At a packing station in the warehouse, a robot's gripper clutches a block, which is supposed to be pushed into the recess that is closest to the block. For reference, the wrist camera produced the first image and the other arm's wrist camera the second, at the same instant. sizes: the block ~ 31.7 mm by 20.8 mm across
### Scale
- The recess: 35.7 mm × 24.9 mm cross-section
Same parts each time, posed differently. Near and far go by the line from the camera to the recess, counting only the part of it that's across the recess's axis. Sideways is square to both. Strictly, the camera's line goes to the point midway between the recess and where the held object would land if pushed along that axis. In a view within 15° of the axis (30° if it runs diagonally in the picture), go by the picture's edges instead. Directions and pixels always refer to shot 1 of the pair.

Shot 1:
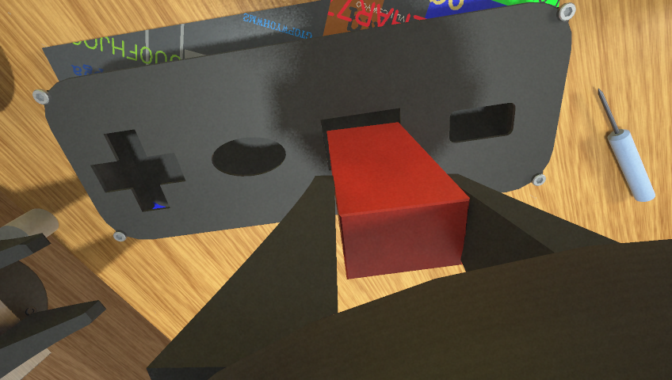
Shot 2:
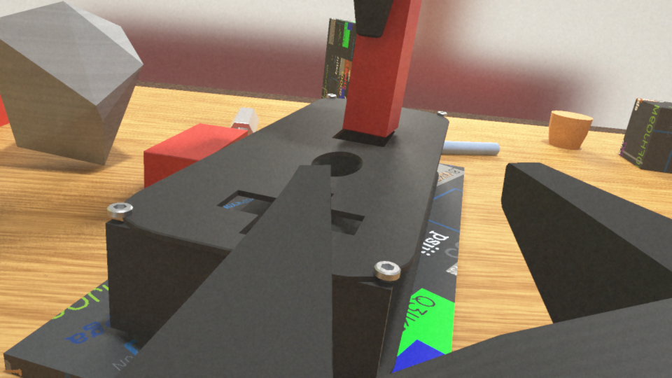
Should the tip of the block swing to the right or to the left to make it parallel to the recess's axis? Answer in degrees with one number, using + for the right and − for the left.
3
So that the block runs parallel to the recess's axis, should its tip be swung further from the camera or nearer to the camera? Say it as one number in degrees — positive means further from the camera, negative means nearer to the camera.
2
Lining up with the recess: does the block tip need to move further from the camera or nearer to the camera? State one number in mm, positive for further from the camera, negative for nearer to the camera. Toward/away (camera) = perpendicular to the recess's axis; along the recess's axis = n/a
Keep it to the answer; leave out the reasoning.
-2.6
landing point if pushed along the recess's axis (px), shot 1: (363, 146)
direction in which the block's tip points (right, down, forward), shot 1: [-0.07, -0.46, 0.89]

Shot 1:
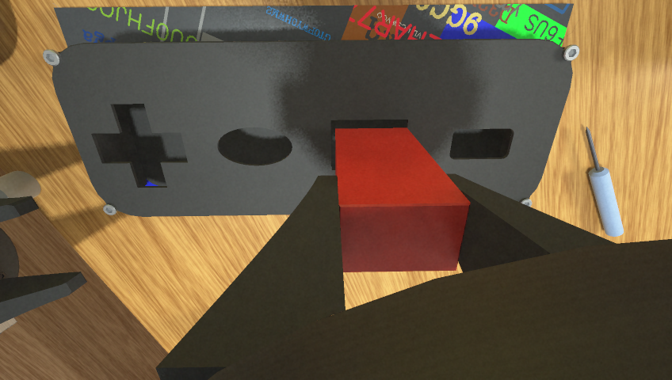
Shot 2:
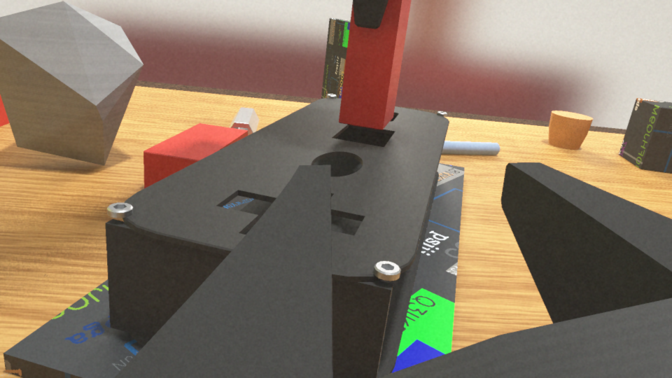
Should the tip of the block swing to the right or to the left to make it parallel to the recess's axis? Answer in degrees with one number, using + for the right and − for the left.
0
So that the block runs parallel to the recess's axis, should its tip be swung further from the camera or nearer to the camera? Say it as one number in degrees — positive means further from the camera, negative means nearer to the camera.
0
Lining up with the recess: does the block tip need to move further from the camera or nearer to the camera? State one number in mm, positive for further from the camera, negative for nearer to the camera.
0.0
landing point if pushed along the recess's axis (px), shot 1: (368, 145)
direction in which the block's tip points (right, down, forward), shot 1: [-0.01, -0.44, 0.90]

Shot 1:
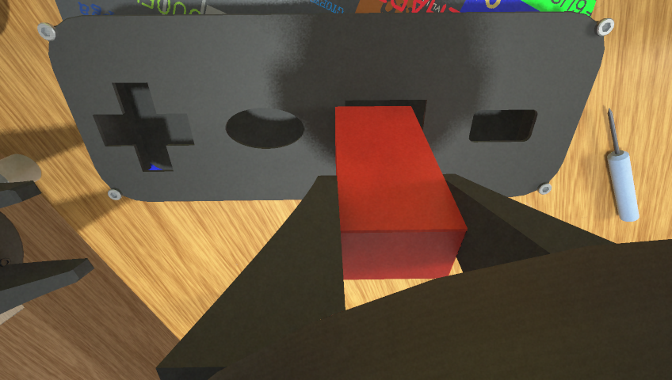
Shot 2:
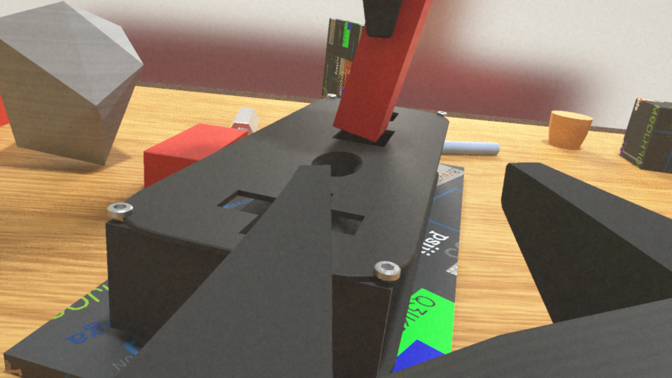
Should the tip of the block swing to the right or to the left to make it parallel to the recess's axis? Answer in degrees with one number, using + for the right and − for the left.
-5
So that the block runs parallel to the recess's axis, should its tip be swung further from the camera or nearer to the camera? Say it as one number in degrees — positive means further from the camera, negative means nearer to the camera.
10
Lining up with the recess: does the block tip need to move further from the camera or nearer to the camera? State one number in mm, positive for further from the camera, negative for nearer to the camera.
4.0
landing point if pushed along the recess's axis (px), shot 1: (370, 124)
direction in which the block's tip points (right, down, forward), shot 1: [-0.02, -0.65, 0.76]
